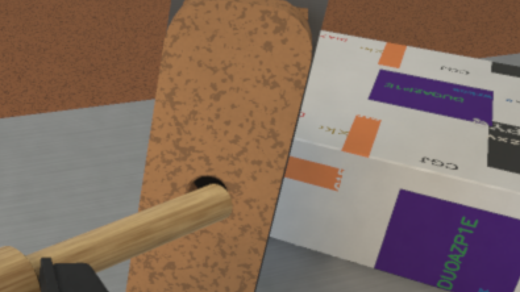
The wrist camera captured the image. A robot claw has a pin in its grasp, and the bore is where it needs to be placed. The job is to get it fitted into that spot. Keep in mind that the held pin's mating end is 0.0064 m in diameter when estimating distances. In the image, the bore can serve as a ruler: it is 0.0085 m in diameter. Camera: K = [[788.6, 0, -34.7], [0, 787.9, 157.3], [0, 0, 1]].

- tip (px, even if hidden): [219, 201]
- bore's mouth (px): [208, 193]
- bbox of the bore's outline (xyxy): [188, 177, 227, 210]
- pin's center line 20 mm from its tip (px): [138, 233]
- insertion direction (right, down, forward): [0.37, -0.42, 0.83]
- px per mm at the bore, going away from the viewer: 3.9
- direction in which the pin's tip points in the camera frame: [0.83, -0.24, 0.51]
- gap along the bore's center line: 36.0 mm
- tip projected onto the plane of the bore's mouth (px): [236, 122]
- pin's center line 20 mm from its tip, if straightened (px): [206, 261]
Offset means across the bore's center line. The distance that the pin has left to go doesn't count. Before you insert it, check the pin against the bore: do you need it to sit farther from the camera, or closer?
Farther
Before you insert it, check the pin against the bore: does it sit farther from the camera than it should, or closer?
Closer
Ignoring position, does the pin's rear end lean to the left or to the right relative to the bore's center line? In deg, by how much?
34 deg left
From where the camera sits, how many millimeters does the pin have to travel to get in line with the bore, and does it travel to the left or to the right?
2.4 mm, to the left
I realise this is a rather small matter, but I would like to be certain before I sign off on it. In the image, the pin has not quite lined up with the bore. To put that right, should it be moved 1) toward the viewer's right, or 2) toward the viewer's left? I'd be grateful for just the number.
2
